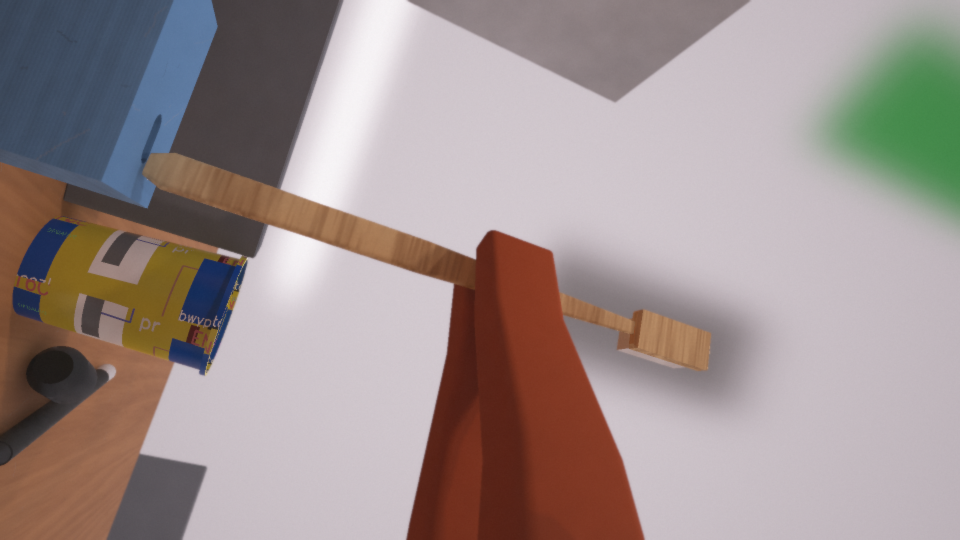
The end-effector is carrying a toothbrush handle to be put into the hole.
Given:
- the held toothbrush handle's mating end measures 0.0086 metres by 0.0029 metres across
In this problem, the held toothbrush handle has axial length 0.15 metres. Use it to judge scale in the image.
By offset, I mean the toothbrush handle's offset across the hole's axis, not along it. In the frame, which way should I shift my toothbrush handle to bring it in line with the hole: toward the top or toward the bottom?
top
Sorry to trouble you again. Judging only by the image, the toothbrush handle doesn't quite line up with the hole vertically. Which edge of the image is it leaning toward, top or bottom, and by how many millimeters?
Bottom, 5 mm
